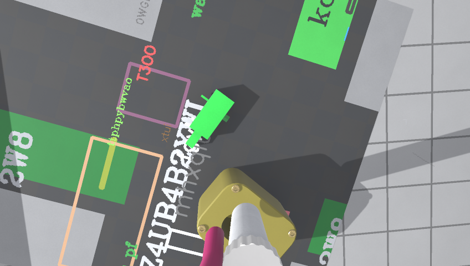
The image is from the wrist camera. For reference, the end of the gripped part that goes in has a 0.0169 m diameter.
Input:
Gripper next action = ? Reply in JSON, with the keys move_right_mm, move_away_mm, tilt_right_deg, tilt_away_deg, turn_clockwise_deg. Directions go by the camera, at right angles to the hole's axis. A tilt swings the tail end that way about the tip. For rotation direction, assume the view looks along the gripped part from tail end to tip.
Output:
{"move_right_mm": -7.2, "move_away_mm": 9.6, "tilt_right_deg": 3, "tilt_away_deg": 10, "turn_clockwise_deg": 0}
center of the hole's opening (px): (236,227)
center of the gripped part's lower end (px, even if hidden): (246,217)
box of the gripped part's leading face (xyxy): [233, 203, 259, 230]
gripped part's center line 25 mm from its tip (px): (247,227)
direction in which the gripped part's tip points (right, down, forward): [0.02, 0.03, 1.00]
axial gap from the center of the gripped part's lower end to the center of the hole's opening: 11.9 mm
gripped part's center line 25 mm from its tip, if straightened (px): (251,234)
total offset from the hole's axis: 12.1 mm
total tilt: 10°
